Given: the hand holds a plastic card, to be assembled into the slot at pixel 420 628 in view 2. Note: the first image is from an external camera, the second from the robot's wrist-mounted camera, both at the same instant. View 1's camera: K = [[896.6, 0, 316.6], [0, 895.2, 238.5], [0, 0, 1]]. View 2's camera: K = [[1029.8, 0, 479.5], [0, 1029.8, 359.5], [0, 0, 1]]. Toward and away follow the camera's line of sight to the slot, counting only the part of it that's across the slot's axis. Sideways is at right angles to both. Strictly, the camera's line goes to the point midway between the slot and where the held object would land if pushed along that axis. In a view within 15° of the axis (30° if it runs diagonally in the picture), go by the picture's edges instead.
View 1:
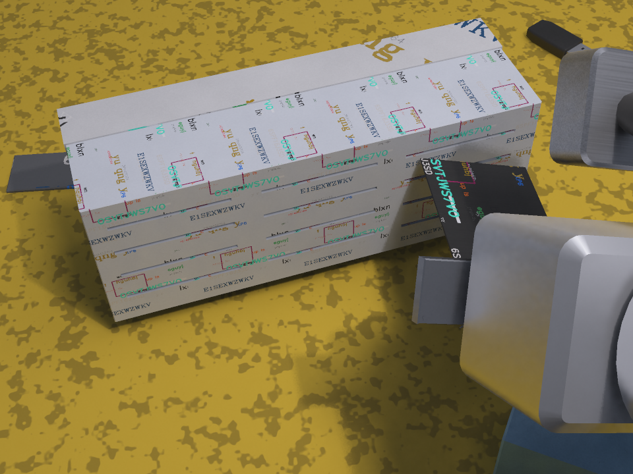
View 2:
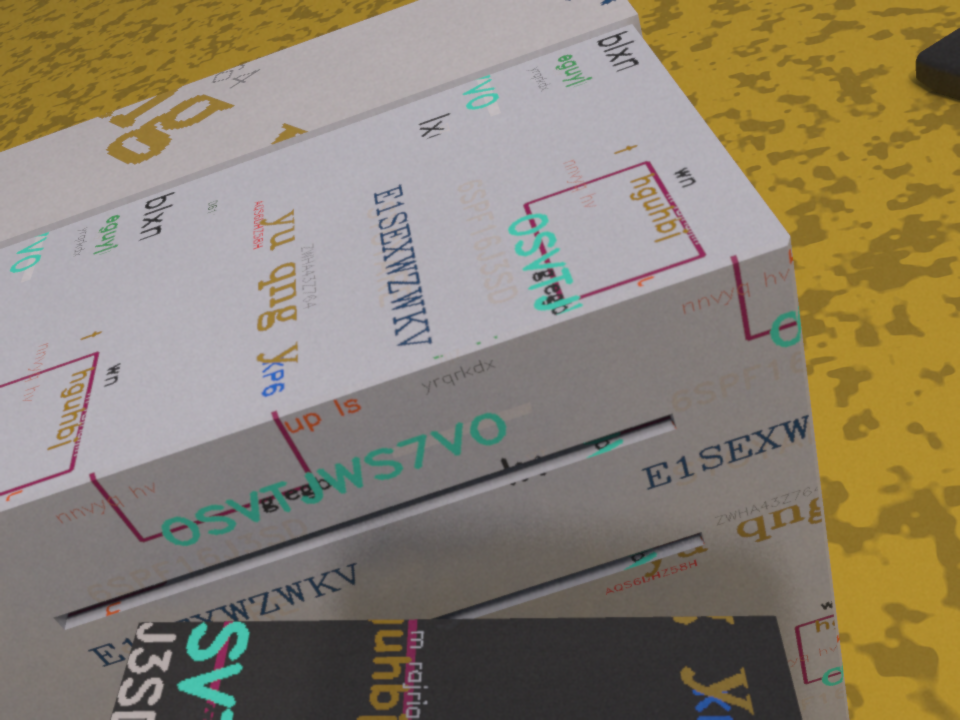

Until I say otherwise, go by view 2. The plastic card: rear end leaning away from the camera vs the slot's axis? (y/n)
yes
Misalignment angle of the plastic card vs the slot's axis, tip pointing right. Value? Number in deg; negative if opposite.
+9
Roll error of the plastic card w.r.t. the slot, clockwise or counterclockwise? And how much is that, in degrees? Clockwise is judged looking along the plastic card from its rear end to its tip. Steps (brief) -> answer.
Across its tip, its midline runs from [156, 623] to [758, 617]
Matched to the slot, that would run from [184, 668] to [760, 566]
So it's rolled about 16° clockwise
So: clockwise, 16°
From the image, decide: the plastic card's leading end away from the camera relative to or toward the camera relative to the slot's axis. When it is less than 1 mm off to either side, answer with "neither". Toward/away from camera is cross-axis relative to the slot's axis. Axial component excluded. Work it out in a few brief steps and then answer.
View 2: tip at [456, 620], slot at [420, 628]
View 1: tip at [473, 163], slot at [458, 167]
Let g be the gap along the axis, d the offset away from view 2's camera, and s the offset to the right in view 2
s ≈ 3.2 mm
In view 2 it looks -0.2 mm out along the axis: 0.8 g + 0.6 d - 0.01 s = -0.2
In view 1 it looks 7.2 mm across the axis (right is positive): -0.64 d + 0.77 s = 7.2
Solving: g = 5.3 mm, d = -7.4 mm
So: toward
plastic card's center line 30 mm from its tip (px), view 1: [491, 208]
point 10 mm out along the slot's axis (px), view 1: [466, 181]
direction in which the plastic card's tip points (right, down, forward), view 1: [-0.15, -0.74, 0.66]
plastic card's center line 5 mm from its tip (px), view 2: [455, 672]
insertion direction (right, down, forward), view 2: [-0.15, -0.61, 0.77]
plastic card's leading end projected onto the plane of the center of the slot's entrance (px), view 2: [448, 572]
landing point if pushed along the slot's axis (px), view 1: [468, 155]
